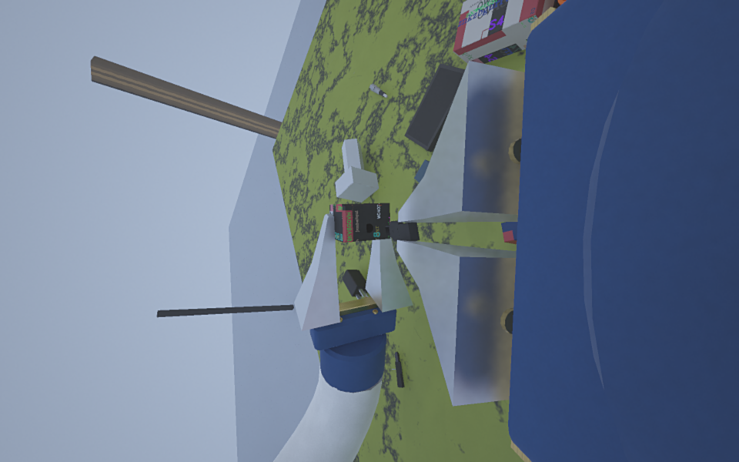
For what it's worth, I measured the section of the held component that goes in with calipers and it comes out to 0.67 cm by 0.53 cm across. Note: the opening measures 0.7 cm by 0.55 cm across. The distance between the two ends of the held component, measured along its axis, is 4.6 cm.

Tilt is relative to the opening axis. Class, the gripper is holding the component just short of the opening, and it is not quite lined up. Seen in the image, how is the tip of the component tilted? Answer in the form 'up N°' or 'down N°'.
down 2°
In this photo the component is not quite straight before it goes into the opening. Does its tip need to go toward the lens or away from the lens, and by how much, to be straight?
Toward the lens, 10°
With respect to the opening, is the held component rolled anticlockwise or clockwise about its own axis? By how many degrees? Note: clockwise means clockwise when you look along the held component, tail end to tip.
Unclear from this view: somewhere between 13° clockwise and 16° anticlockwise. A closer look or another angle would help.
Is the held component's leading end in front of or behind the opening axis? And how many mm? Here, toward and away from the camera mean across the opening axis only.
Behind, 2.1 mm
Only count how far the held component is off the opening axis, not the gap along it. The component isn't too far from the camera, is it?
Yes, it is.
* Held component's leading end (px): (387, 230)
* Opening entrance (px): (369, 228)
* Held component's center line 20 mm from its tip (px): (397, 231)
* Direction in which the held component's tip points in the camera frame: [-0.23, -0.01, 0.97]
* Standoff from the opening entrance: 25.4 mm
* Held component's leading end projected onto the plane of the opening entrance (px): (371, 228)
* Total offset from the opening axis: 2.1 mm
